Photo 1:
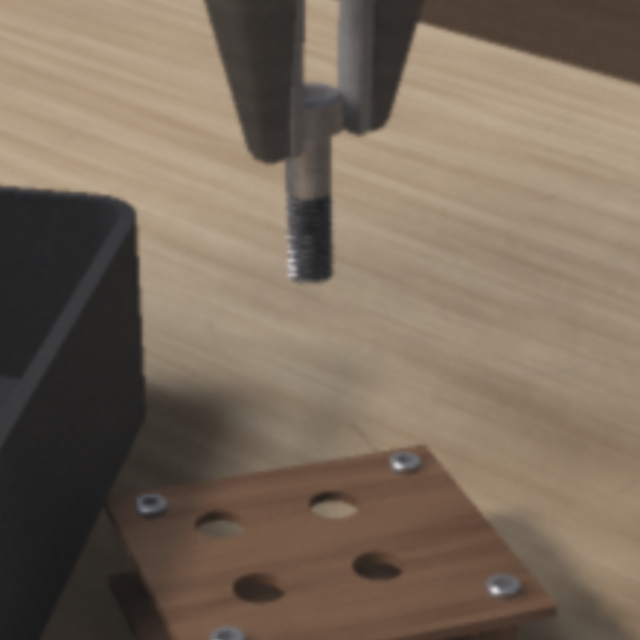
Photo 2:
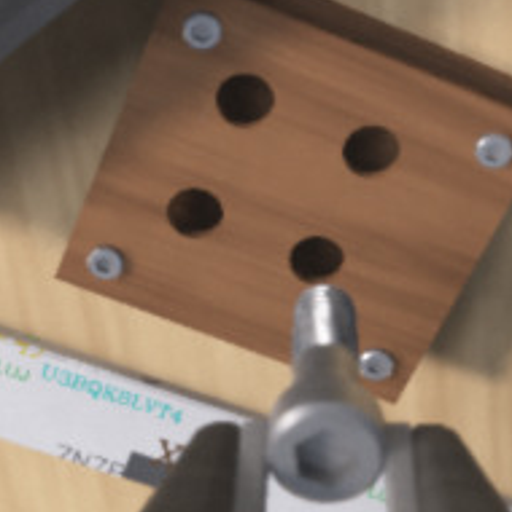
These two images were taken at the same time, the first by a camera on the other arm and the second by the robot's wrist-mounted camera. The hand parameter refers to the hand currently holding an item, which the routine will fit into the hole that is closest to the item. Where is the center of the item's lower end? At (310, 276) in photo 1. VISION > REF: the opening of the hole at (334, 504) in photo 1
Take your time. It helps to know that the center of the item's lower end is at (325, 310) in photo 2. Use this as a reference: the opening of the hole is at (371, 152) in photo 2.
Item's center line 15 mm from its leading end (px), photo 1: (307, 159)
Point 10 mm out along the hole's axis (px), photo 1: (335, 442)
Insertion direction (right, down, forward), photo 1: [-0.04, 0.78, 0.62]
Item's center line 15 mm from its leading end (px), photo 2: (326, 398)
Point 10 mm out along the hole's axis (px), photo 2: (374, 187)
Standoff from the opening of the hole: 3.63 cm
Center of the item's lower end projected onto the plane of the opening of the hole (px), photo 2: (326, 154)
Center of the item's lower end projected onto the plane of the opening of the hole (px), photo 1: (307, 519)
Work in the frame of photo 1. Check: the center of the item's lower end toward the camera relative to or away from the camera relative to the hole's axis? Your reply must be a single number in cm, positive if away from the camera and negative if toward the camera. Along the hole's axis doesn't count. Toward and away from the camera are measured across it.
-0.42
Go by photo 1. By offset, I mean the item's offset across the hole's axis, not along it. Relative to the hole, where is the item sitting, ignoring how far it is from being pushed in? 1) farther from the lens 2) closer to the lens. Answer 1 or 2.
2
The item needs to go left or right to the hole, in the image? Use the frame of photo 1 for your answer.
Right
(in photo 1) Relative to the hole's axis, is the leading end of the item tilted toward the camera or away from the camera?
Toward
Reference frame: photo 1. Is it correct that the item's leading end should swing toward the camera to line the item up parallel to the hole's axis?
No
